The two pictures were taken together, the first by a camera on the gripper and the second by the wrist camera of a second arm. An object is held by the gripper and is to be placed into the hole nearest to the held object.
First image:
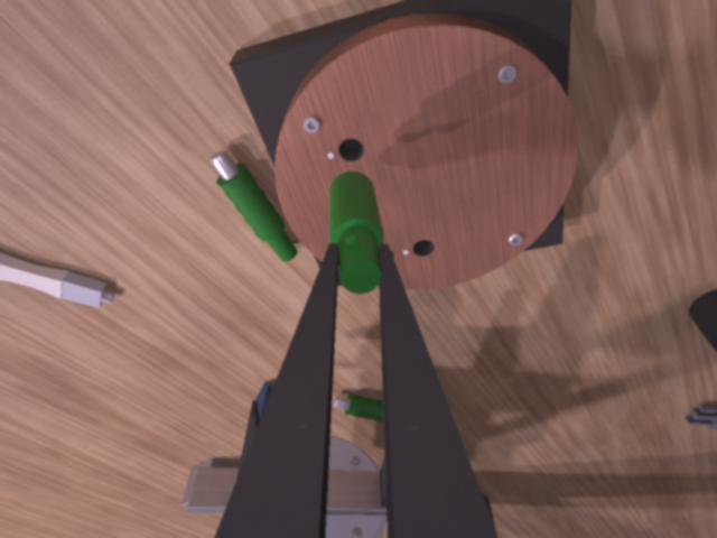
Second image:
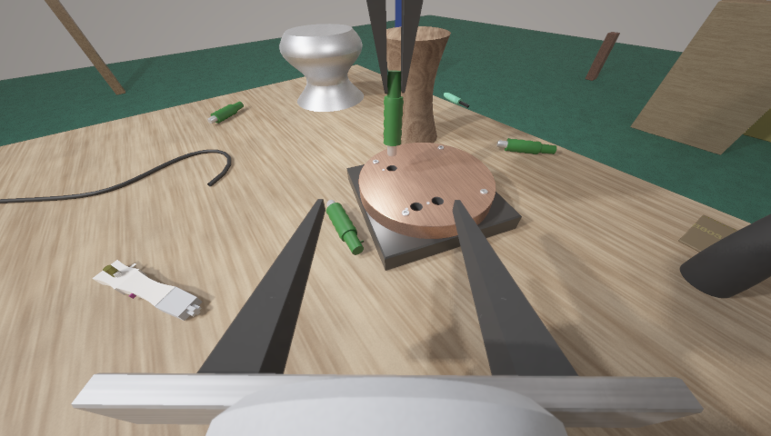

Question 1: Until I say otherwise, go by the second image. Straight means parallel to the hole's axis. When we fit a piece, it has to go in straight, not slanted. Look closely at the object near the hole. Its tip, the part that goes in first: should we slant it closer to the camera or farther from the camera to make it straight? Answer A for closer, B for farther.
B
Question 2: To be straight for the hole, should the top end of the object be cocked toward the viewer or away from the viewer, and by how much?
Toward the viewer, 11.3°
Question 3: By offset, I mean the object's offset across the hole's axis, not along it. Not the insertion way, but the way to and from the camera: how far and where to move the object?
3.2 mm farther from the camera
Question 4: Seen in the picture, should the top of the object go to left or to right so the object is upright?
left
